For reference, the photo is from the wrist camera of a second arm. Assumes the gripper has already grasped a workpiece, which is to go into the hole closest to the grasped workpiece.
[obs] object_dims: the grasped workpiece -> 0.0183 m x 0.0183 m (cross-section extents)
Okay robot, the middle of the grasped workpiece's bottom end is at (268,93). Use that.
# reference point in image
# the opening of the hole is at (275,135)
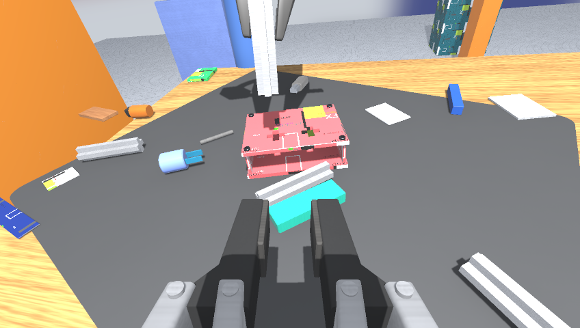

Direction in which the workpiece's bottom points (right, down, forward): [0.05, 0.86, 0.50]
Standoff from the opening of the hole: 47.8 mm
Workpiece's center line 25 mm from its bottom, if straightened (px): (263,65)
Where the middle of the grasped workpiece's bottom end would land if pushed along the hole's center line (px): (275,138)
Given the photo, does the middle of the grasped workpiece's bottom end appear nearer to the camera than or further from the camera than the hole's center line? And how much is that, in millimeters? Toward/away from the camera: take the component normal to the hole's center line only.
5.1 mm nearer
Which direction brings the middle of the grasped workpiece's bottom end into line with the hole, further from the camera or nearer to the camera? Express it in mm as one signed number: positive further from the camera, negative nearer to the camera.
+5.1
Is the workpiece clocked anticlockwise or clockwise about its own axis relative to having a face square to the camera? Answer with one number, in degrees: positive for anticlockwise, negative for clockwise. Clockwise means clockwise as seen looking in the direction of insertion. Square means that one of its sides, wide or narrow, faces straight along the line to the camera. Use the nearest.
-3
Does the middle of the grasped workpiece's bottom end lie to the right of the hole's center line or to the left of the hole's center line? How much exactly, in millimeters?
0.6 mm left
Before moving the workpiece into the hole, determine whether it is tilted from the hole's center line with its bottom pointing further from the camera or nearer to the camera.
Nearer
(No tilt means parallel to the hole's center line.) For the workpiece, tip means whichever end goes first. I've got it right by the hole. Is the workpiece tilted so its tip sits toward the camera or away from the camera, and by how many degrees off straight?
Tip toward the camera, 8°
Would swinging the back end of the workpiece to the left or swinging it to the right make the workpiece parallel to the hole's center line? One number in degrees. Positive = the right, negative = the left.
-4
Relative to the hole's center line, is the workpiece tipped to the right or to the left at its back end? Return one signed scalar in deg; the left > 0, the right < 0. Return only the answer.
-4
